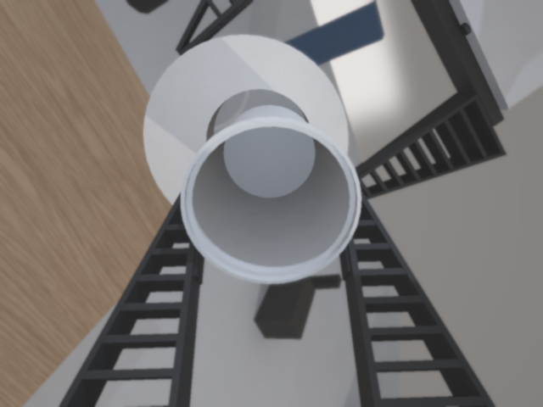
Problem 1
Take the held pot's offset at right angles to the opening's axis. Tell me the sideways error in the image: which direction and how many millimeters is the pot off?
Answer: Right, 4.1 mm
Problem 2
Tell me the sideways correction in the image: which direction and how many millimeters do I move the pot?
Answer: Left, 4.1 mm
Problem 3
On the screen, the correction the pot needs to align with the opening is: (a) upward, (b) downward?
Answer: (a) upward
